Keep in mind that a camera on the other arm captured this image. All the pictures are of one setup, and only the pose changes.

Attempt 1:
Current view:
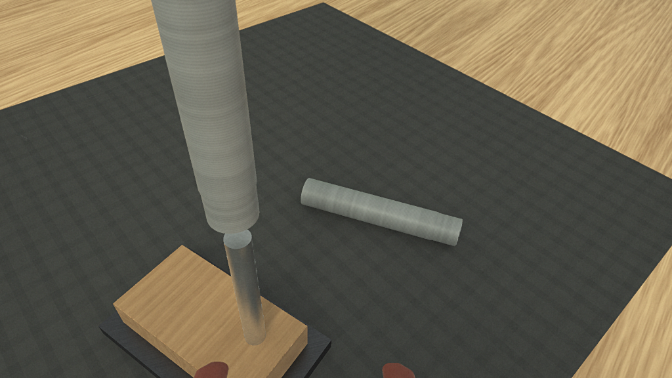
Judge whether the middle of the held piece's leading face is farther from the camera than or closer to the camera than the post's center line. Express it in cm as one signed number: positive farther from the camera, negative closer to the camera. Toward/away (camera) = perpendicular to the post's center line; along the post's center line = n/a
0.00
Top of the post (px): [237, 237]
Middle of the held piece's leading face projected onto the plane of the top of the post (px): [237, 237]

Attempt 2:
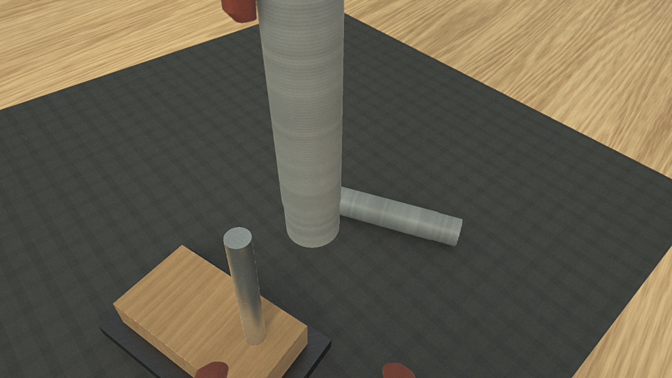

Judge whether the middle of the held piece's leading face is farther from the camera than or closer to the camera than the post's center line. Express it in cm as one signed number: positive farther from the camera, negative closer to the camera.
-0.69
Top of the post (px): [237, 237]
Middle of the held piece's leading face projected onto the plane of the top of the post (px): [312, 248]

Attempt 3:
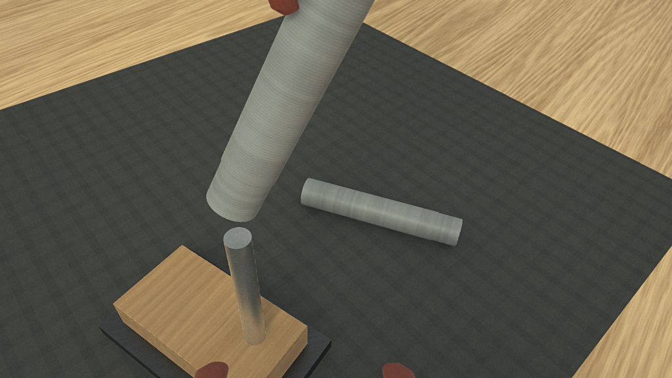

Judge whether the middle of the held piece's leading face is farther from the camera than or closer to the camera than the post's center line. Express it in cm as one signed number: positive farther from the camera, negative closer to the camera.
0.01
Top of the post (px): [237, 237]
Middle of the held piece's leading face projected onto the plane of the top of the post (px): [238, 237]

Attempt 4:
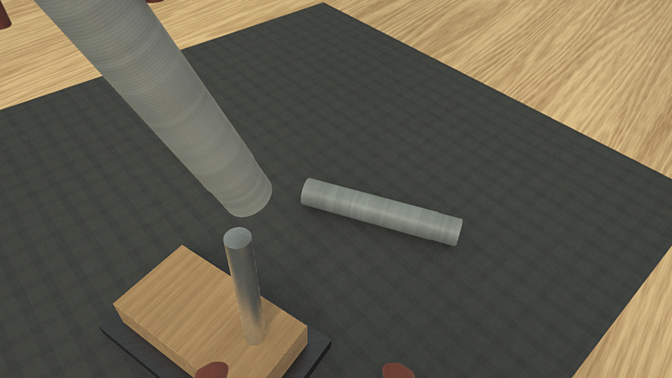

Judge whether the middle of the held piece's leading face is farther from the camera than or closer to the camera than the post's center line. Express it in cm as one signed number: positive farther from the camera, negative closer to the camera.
0.51
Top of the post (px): [237, 237]
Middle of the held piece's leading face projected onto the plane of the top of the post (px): [252, 222]

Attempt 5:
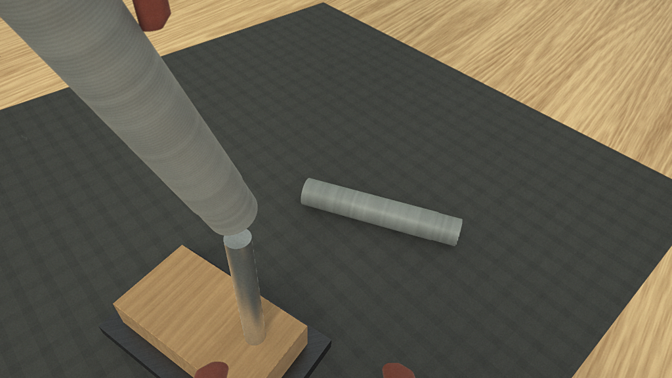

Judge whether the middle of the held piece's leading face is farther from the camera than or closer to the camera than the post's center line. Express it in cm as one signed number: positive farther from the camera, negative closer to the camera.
0.00
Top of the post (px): [237, 237]
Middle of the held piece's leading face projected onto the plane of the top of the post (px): [237, 237]
